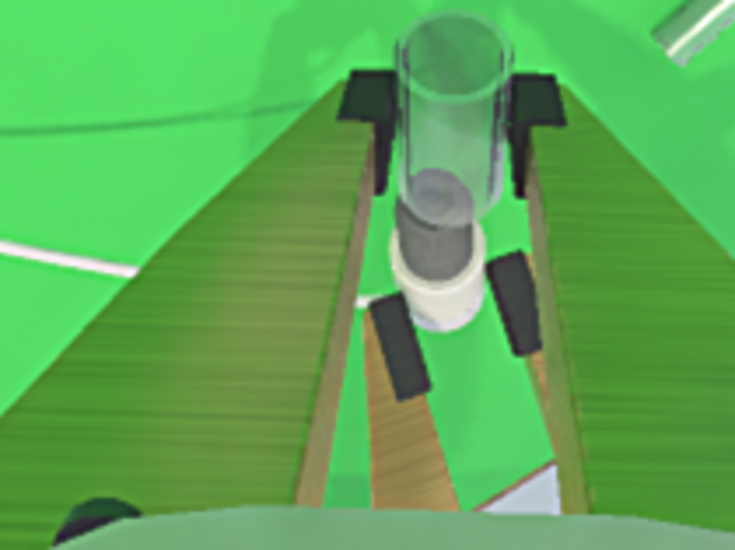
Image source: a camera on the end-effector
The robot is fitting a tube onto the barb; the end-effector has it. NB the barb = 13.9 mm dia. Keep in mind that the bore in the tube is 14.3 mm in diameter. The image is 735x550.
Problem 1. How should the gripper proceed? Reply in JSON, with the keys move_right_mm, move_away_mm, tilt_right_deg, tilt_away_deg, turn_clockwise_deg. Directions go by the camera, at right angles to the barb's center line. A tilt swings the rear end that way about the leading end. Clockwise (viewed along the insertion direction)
{"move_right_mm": -2.9, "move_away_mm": -0.7, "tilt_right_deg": -2, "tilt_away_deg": -11, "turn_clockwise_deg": 0}
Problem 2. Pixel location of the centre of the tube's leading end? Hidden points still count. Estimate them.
(450, 180)
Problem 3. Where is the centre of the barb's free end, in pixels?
(433, 198)
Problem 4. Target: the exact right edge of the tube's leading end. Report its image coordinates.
(502, 178)
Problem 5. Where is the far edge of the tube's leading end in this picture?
(447, 136)
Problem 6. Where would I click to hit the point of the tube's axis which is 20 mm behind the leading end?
(452, 107)
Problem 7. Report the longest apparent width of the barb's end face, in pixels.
65
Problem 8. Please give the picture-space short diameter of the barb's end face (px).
62
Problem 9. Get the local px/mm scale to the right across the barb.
6.0
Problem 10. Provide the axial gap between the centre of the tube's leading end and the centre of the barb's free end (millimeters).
5.8
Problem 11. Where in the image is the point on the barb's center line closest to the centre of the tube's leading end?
(432, 185)
